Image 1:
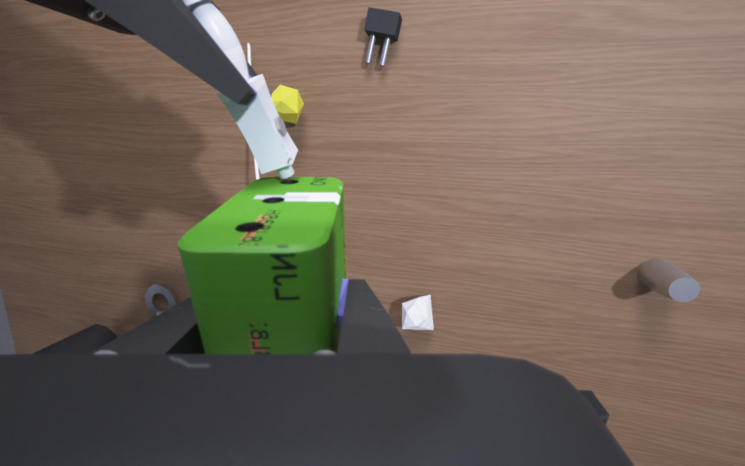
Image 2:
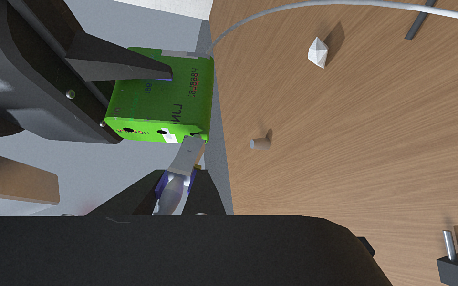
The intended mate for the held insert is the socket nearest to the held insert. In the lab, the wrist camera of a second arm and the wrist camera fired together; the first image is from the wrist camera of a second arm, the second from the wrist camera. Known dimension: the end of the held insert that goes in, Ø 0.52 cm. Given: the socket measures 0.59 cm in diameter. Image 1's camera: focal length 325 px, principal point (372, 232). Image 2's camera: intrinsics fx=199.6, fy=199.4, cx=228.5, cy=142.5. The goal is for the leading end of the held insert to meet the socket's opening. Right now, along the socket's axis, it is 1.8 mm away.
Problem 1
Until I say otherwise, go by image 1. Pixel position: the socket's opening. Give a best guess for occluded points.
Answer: (289, 182)

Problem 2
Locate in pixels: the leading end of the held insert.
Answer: (287, 175)

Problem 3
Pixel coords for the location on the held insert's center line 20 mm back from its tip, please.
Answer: (257, 116)

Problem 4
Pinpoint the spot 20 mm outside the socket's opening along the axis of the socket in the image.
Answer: (283, 117)

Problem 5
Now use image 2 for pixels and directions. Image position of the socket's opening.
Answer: (194, 134)

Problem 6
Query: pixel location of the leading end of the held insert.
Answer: (197, 136)

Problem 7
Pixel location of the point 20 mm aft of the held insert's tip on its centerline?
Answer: (185, 164)

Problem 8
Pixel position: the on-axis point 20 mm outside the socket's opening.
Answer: (191, 166)

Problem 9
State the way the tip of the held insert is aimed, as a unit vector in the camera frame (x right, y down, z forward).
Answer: [0.22, -0.73, 0.64]

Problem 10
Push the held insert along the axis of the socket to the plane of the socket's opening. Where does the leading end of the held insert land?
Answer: (198, 134)

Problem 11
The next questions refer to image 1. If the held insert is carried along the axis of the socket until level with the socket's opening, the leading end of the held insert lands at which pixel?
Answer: (287, 180)

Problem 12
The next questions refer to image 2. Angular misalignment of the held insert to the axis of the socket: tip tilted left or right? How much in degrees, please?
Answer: 13.7 degrees right

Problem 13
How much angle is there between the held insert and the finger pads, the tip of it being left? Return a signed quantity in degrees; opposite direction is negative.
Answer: -12.9

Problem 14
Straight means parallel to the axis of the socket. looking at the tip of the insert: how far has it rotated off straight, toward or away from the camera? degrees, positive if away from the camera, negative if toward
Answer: +16.9°

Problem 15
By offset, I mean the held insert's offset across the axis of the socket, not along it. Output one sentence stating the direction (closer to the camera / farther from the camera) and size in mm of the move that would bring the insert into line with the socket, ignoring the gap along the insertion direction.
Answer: Move it 1.2 mm farther from the camera.

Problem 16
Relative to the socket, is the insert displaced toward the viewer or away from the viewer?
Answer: Toward the viewer

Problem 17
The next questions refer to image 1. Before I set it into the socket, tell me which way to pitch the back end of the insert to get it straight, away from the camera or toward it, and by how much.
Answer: Away from the camera by 7.6°

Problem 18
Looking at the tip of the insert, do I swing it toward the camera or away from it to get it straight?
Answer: Toward
